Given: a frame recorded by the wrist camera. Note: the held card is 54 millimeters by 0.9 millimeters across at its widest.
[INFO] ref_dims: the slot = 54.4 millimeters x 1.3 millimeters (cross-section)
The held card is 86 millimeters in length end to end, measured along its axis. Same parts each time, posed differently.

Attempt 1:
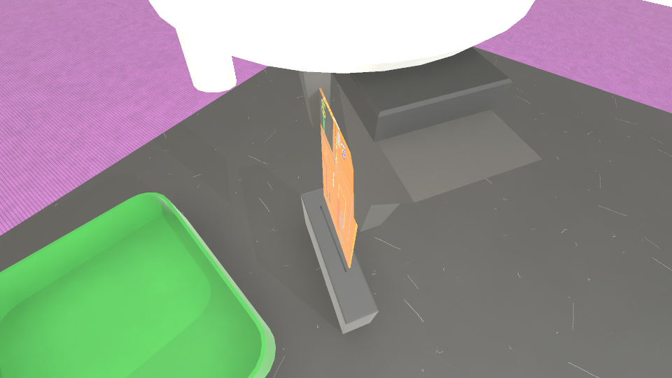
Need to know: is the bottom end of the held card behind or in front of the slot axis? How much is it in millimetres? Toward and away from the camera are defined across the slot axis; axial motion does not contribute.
in front, 4 mm

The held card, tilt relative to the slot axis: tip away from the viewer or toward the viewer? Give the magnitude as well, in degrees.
0°
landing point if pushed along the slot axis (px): (335, 241)
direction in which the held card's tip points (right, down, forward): [-0.02, 0.57, 0.82]

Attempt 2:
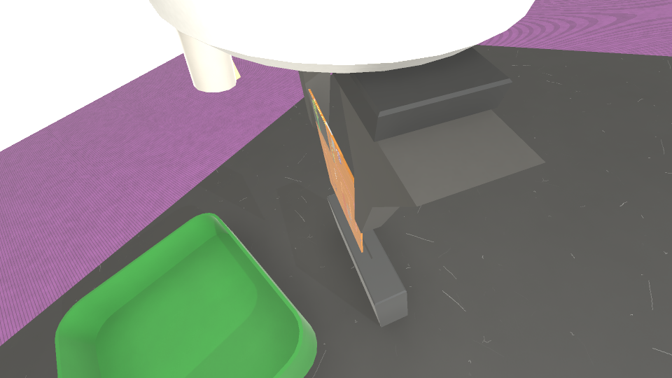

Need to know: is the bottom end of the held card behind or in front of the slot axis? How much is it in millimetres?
in front, 7 mm

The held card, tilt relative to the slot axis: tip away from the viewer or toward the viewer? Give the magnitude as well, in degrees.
away, 16°
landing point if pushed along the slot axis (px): (352, 237)
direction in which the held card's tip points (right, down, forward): [0.08, 0.44, 0.89]

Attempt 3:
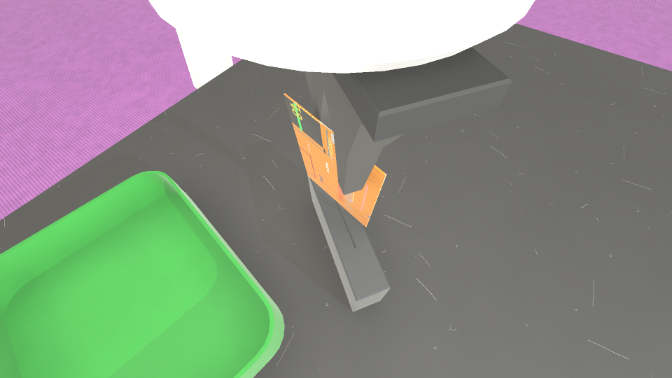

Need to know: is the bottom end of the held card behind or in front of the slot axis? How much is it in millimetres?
behind, 7 mm

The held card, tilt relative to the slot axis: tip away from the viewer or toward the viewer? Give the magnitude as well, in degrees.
away, 11°
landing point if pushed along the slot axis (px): (336, 203)
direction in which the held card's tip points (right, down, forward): [0.01, 0.35, 0.94]

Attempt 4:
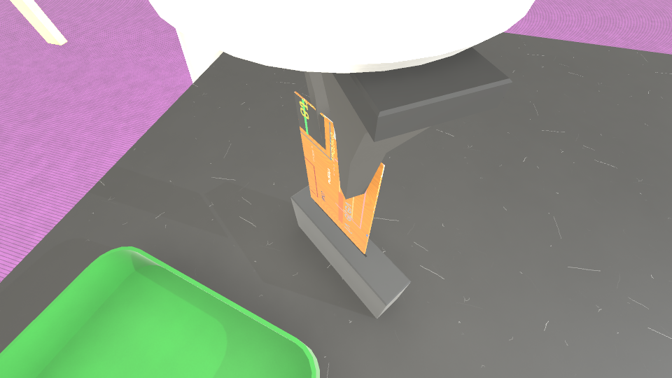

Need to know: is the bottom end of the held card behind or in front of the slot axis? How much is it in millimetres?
in front, 2 mm

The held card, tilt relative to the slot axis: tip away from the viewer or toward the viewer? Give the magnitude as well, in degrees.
0°
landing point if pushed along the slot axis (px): (336, 230)
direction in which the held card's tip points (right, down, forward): [0.00, 0.56, 0.83]

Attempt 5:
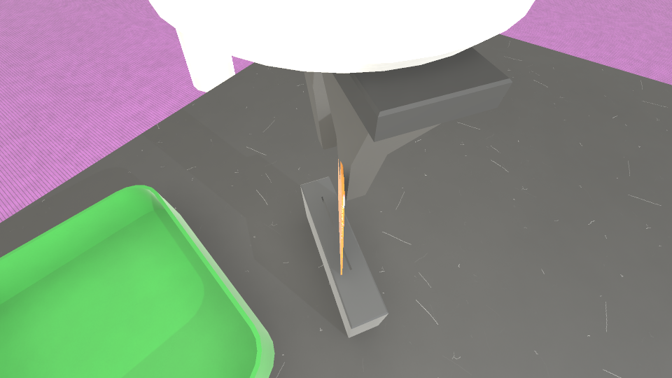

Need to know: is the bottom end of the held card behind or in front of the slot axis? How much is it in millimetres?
in front, 2 mm

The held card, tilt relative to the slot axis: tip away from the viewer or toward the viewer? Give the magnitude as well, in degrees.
0°
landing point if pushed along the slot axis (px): (340, 232)
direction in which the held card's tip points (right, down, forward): [0.00, 0.56, 0.83]

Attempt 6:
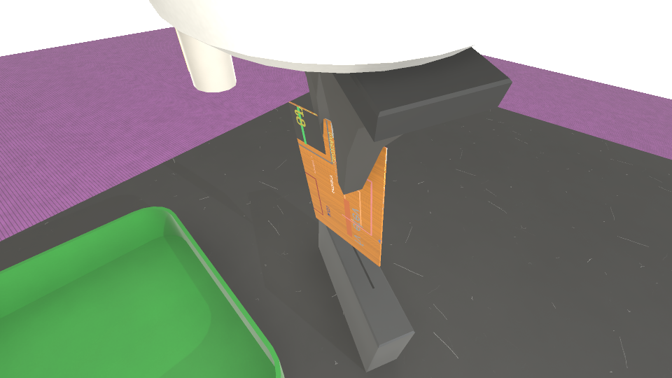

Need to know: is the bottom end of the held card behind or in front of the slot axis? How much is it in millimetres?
in front, 1 mm

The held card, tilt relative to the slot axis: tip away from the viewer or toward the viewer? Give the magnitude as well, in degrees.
away, 5°
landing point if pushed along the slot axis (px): (344, 250)
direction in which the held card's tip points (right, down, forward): [0.08, 0.68, 0.72]

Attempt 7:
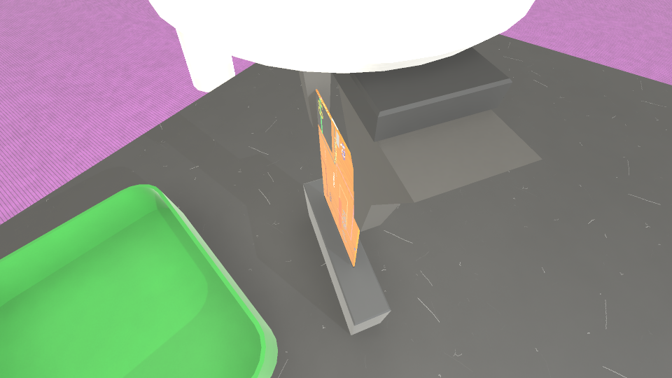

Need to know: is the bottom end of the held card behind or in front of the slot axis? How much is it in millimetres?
0 mm

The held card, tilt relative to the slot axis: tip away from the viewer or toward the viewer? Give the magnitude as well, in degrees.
0°
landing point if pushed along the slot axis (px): (338, 228)
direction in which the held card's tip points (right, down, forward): [0.00, 0.56, 0.83]

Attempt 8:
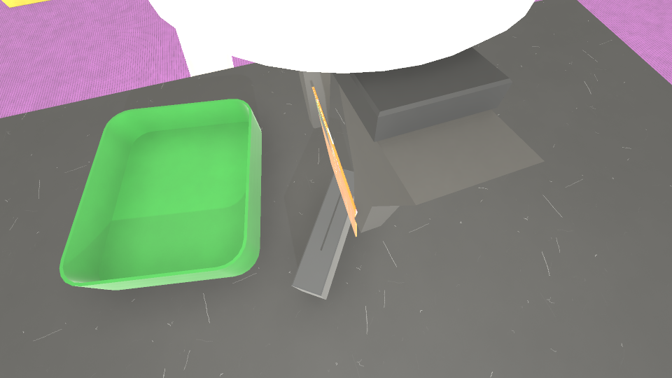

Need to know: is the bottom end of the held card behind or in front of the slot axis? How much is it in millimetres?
behind, 2 mm

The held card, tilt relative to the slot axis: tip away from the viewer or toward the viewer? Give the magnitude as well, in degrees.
away, 9°
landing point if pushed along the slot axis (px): (344, 212)
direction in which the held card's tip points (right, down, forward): [0.06, 0.28, 0.96]
